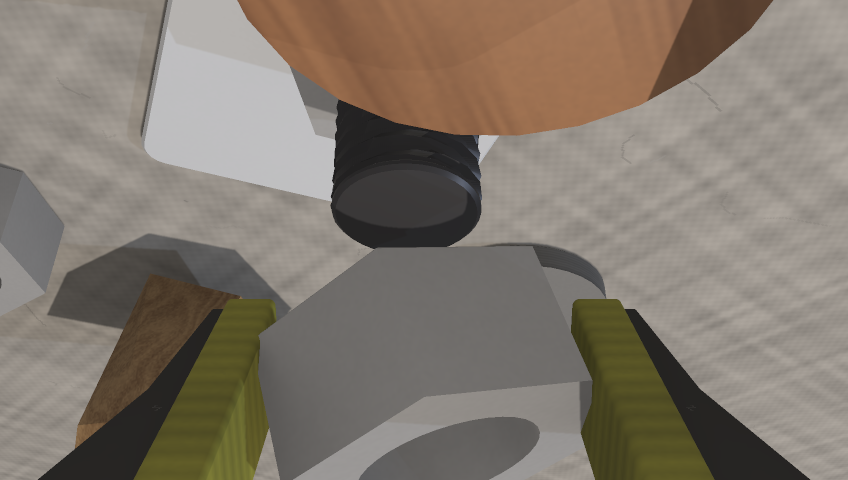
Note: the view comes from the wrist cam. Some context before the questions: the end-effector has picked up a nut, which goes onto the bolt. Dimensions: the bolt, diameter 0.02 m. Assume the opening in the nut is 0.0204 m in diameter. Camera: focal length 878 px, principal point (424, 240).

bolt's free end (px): (406, 214)
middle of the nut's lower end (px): (405, 329)
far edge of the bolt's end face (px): (406, 254)
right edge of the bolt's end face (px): (477, 215)
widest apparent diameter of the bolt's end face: 141 px
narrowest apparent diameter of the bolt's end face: 84 px
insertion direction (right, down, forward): [0.00, -0.82, 0.57]
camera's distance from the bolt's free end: 11.2 cm
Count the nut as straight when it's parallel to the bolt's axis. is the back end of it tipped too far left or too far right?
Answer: right
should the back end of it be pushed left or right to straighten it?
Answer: left
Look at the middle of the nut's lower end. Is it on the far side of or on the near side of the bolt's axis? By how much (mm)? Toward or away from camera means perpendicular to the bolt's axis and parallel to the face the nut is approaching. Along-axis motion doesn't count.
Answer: 0.1 mm to the far side
